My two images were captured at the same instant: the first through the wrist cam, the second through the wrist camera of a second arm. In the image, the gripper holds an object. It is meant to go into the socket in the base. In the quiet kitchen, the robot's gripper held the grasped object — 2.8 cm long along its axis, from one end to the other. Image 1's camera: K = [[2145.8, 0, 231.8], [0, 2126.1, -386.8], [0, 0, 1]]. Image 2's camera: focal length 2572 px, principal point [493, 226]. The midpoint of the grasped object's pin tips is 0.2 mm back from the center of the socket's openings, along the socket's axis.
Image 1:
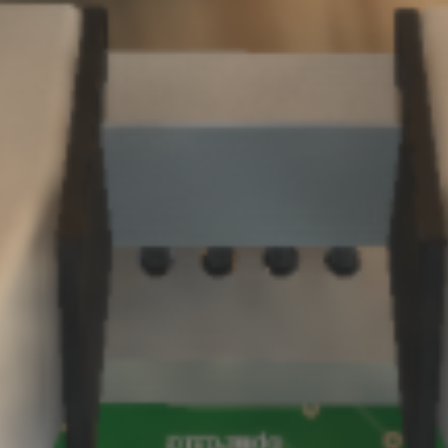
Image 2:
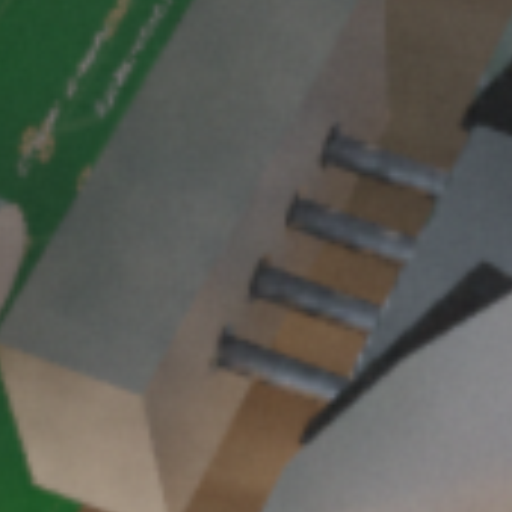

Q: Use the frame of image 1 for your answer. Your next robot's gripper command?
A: It's lined up and straight, so push it straight in.
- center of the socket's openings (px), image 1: [249, 259]
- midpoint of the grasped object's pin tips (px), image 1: [249, 256]
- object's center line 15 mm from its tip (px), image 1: [250, 169]
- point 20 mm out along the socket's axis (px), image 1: [250, 142]
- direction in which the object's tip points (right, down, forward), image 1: [0.00, 0.67, 0.74]
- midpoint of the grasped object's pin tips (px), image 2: [280, 247]
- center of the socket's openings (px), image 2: [277, 244]
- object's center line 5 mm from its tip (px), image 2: [357, 275]
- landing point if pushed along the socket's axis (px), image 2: [277, 246]
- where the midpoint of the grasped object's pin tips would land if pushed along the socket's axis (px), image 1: [249, 257]
